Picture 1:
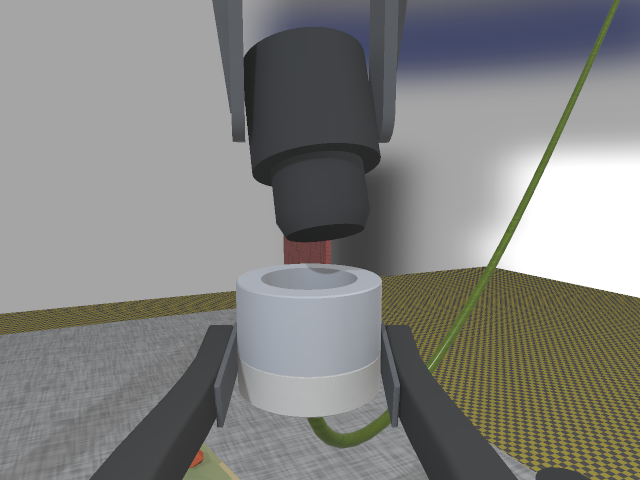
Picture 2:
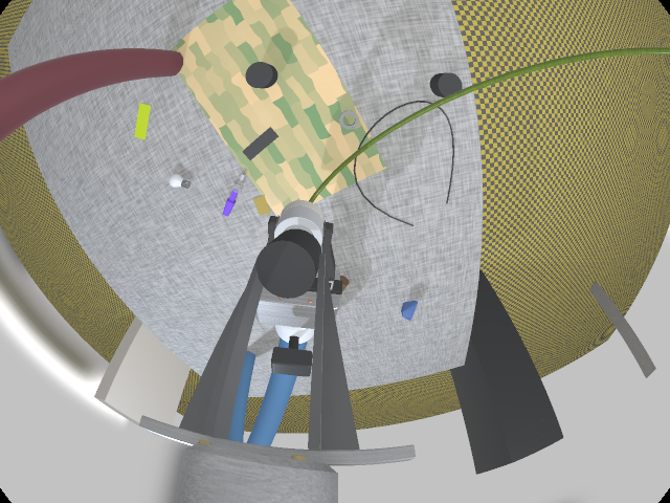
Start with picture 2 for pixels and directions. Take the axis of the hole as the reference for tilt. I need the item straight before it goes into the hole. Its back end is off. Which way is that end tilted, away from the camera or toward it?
Toward the camera.

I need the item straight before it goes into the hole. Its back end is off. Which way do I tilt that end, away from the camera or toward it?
Away from the camera.

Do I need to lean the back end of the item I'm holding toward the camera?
No.

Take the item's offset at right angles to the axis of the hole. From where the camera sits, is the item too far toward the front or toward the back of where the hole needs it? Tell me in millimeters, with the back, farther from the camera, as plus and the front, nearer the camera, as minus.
-1.7 mm

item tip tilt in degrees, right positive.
9

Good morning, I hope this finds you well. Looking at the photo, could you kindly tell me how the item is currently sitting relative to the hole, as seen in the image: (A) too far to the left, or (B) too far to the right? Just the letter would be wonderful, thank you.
B
